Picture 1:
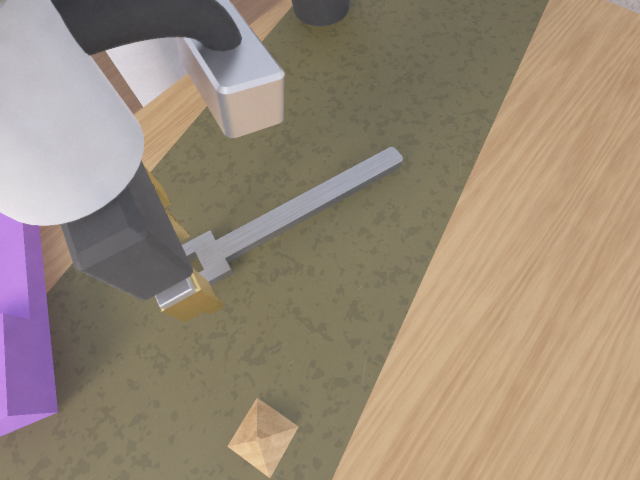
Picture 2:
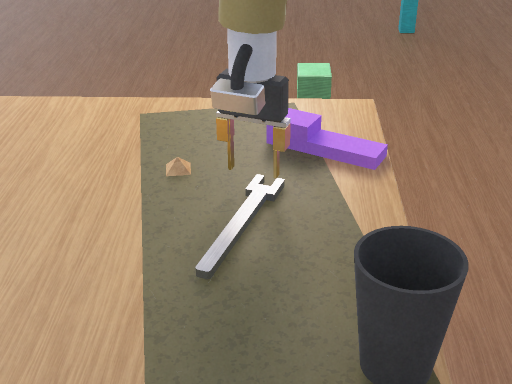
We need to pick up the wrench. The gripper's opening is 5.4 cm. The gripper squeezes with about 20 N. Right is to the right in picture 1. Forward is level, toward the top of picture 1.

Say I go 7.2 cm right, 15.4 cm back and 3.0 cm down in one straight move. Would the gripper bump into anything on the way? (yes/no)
yes
